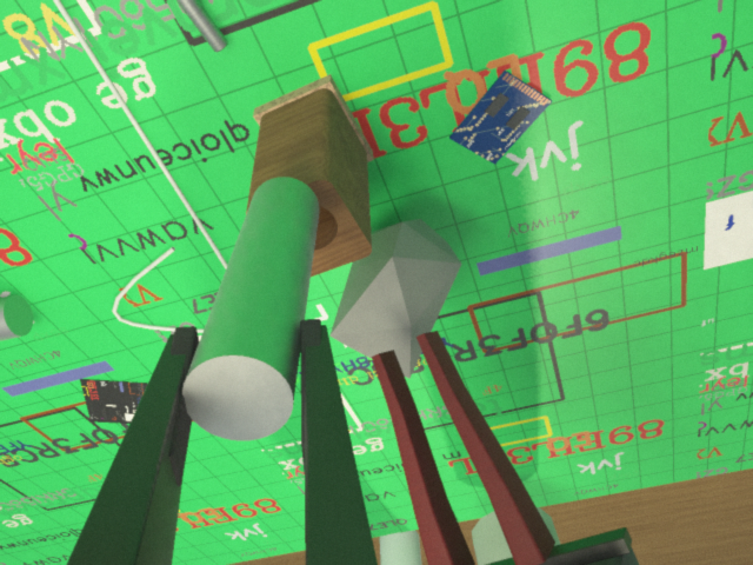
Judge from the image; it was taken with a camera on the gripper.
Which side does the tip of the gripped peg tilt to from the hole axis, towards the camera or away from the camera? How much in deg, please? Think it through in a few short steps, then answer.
Tip at [285, 208]
50 mm back along its center line: [269, 272]
If it were straight, that would be at [276, 304]
The difference has a component of 27.3 px towards the camera
At about 2.14 px/mm, that's 27.3 / 2.14 = 12.8 mm
Its tail end leans asin(12.8 / 50) = 15° that way, so its tip points away from the camera
Final answer: Away, 15°

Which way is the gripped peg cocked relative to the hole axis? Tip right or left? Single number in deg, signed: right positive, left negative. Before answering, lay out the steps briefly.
Tip at [285, 208]
50 mm back along its center line: [269, 272]
If it were straight, that would be at [276, 304]
The difference has a component of 8.7 px left
At about 3.12 px/mm, that's 8.7 / 3.12 = 2.8 mm
Its tail end leans asin(2.8 / 50) = 3° that way, so its tip points right
Final answer: 3

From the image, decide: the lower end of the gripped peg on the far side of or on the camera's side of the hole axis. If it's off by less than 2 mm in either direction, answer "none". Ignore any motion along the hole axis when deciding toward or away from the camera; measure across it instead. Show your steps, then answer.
Tip at [285, 208], hole at [306, 227]
Gap along the axis ≈ 13.6 mm
Pushed straight in, it lands at [287, 187]
Its miss has a component of 38.7 px towards the camera
Scale that way ≈ 1.91 px/mm
Offset = 38.7 / 1.91 = 20.3 mm
Final answer: Camera's side

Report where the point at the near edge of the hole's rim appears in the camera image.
[308, 203]

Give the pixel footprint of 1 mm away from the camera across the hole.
1.8

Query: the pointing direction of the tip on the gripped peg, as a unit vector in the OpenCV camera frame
[-0.02, -0.50, 0.86]

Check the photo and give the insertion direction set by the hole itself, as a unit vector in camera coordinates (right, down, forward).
[-0.04, -0.71, 0.70]
